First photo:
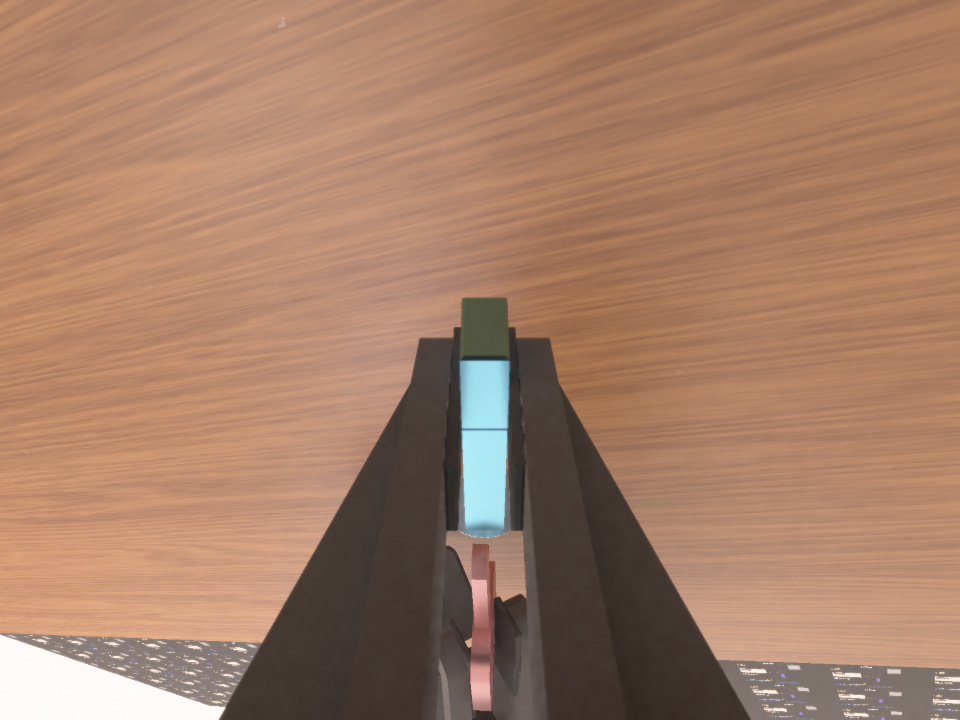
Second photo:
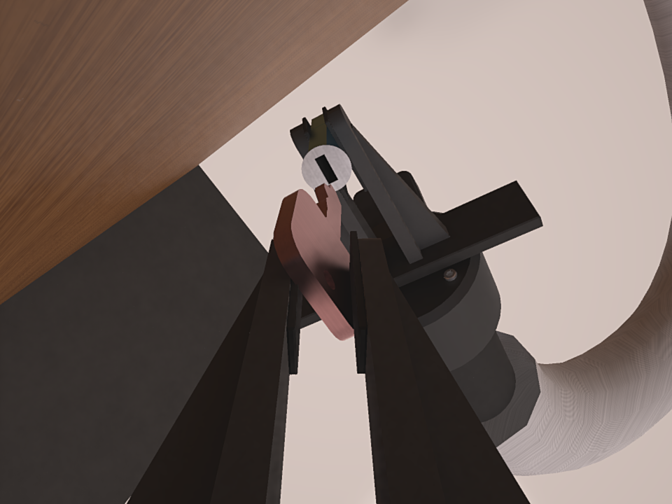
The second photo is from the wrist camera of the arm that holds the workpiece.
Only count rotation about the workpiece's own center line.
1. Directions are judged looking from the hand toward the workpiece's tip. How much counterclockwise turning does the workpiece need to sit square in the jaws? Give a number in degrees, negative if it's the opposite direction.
-30.7

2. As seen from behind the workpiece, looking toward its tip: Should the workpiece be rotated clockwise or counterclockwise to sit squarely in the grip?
clockwise

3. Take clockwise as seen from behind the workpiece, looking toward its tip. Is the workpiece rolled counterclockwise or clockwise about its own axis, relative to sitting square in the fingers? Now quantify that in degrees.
counterclockwise, 30.7 degrees

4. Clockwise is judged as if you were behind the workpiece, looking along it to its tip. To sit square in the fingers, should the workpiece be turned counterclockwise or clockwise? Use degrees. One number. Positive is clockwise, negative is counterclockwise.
30.7

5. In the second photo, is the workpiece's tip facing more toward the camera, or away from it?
away
